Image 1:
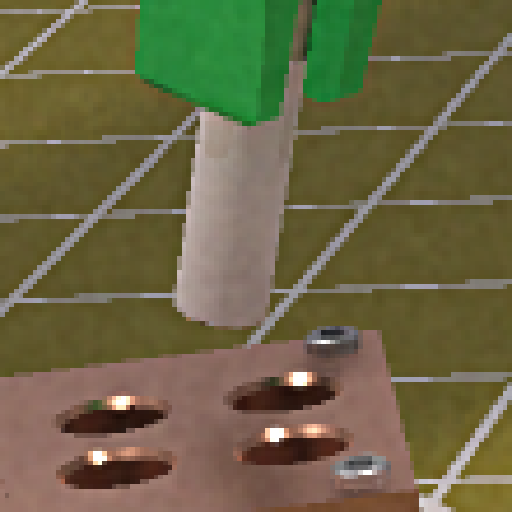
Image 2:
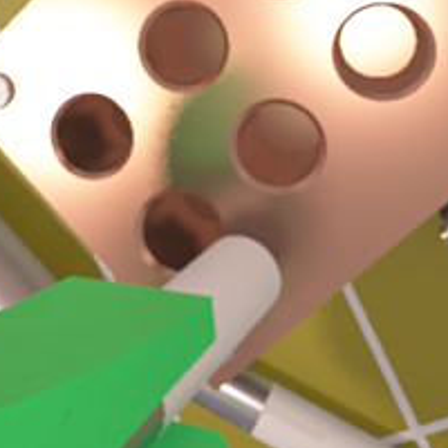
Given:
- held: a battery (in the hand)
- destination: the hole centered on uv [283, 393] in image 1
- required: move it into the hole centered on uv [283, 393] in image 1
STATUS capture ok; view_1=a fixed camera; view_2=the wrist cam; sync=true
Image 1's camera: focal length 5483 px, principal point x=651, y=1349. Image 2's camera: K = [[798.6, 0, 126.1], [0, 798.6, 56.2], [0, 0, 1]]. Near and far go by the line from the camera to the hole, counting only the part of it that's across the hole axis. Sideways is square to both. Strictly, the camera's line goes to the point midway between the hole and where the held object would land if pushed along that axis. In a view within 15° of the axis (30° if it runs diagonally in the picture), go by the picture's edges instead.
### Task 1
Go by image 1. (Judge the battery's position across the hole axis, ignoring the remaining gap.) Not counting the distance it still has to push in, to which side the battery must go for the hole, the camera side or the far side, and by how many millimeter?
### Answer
To the camera side, 8.7 mm.
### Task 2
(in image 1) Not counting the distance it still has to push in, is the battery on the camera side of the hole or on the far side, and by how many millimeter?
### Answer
On the far side, 8.7 mm.
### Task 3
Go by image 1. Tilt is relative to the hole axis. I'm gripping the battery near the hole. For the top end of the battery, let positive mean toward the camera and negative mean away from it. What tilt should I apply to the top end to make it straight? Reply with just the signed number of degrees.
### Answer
-6
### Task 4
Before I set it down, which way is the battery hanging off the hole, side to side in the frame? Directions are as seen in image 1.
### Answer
Left
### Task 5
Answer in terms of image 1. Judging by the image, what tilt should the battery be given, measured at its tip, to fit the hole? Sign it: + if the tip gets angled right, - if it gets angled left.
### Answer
15°
